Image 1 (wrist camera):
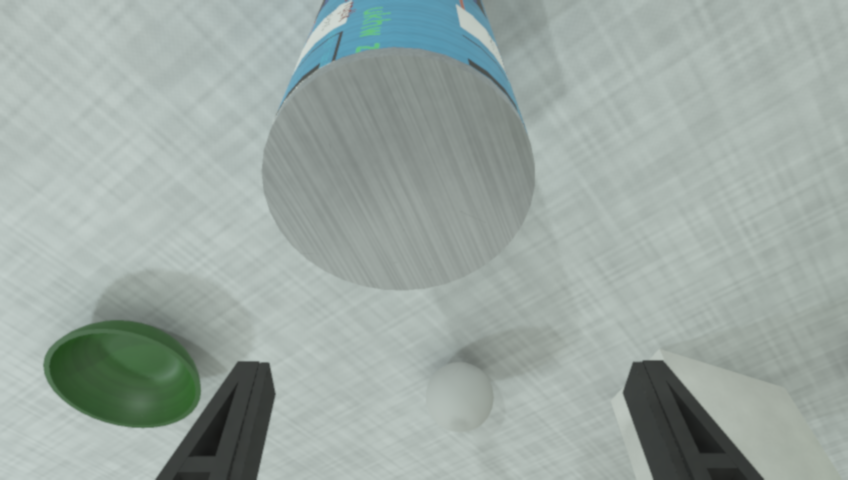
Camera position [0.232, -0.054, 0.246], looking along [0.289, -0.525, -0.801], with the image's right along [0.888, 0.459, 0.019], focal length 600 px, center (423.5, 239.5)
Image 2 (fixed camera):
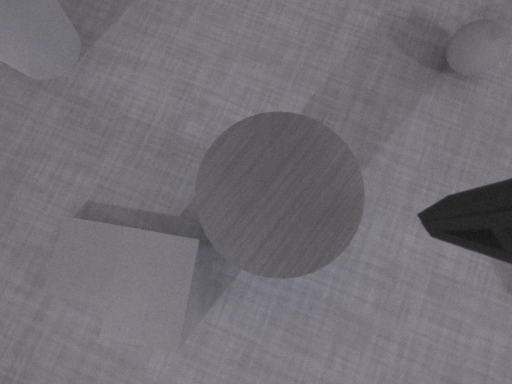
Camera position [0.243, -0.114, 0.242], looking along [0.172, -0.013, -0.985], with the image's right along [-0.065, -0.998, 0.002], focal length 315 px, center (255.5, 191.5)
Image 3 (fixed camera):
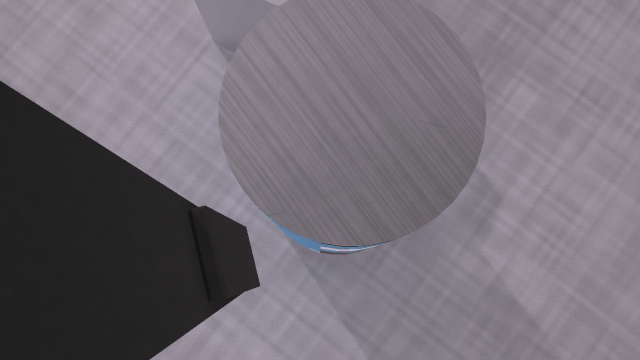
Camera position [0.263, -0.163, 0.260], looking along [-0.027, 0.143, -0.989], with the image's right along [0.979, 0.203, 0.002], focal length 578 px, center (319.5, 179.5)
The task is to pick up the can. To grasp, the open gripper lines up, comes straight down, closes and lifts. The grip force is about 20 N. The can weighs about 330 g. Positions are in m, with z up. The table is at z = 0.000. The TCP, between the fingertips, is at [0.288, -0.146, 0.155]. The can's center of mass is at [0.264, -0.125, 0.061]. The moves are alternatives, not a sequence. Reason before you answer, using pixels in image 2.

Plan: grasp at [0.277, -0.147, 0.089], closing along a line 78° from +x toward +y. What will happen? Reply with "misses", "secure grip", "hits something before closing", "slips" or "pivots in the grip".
Open fingertips: [237, 162] and [398, 184]
Their height above the table: 0.089 m
Way in: a finger hits the can at [233, 128].
Answer: hits something before closing

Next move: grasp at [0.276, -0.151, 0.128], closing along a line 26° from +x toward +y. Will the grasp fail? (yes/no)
Open fingertips: [293, 67] and [410, 247]
Their height above the table: 0.128 m
Way in: clear.
Between the pads: nothing. They close 0.006 m short of it.
Answer: yes
